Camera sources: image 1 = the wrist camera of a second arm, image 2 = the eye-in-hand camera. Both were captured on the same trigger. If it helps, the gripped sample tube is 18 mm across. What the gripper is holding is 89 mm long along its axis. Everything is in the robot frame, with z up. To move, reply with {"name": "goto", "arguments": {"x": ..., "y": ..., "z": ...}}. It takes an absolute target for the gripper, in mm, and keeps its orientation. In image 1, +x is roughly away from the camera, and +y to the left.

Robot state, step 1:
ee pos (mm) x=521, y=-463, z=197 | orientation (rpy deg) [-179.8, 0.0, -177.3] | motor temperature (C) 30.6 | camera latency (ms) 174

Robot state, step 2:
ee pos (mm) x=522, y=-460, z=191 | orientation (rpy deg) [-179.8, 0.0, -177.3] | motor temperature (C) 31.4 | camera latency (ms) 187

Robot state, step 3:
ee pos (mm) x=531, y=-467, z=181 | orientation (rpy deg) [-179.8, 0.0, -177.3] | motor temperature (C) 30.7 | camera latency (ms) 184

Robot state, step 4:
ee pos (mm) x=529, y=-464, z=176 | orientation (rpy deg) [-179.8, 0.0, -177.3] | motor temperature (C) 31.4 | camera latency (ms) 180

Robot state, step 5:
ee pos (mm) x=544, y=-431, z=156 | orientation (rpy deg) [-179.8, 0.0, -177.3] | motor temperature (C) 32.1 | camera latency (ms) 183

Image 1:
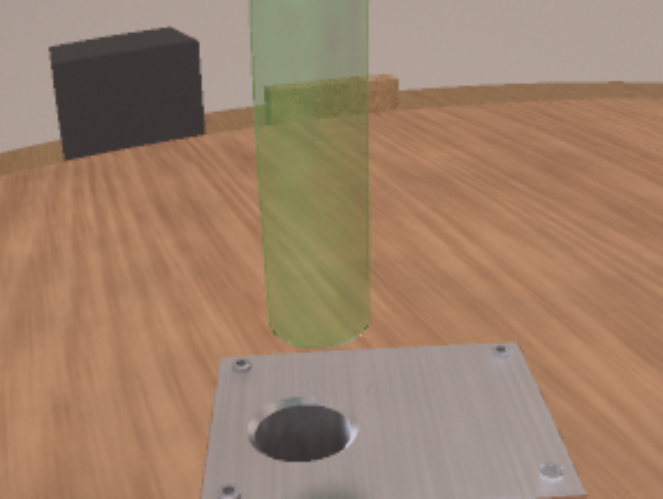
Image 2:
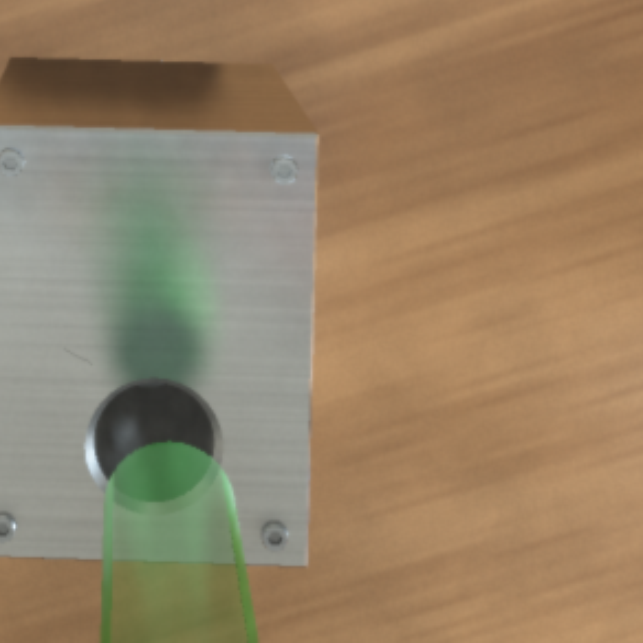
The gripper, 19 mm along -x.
{"name": "goto", "arguments": {"x": 525, "y": -431, "z": 156}}
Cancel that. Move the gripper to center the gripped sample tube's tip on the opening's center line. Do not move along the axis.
{"name": "goto", "arguments": {"x": 545, "y": -427, "z": 156}}
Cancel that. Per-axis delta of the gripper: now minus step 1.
x=23, y=32, z=-41
